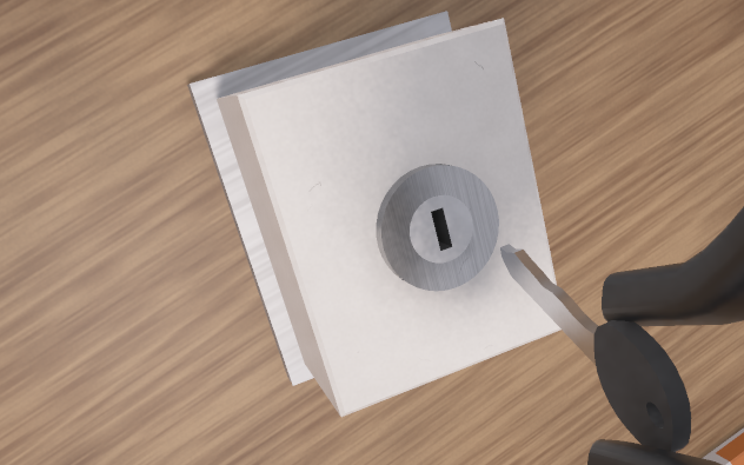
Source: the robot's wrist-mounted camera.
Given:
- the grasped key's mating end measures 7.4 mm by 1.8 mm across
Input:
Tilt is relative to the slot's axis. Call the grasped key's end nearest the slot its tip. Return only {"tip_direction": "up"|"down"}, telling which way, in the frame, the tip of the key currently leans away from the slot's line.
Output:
{"tip_direction": "up"}
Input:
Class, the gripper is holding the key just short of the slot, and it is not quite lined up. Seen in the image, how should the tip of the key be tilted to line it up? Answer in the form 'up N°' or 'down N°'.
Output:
down 15°
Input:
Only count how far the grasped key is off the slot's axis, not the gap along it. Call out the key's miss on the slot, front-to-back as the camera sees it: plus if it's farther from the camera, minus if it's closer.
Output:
+9.5 mm
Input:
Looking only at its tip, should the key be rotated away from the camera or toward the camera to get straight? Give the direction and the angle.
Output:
Away from the camera, 8°
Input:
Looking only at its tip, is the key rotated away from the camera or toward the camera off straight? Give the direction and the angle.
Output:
Toward the camera, 8°
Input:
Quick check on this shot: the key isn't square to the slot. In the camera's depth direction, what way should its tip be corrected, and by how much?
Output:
Away from the camera, 8°
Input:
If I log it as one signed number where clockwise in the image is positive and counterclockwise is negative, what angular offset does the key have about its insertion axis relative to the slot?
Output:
-4°
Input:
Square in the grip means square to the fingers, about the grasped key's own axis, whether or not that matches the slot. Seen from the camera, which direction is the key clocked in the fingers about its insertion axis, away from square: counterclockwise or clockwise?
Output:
counterclockwise
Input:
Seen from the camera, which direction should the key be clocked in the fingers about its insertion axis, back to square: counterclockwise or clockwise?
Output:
clockwise
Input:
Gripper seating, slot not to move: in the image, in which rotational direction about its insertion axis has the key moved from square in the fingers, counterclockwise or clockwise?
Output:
Counterclockwise
